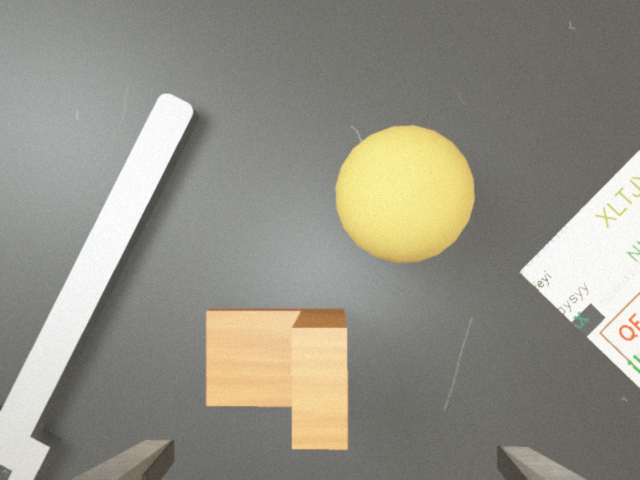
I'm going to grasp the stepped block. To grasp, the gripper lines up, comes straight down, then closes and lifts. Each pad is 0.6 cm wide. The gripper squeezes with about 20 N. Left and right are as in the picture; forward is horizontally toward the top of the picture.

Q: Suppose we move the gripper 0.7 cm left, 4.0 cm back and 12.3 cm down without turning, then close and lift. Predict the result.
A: It's held firmly, and lifts cleanly.
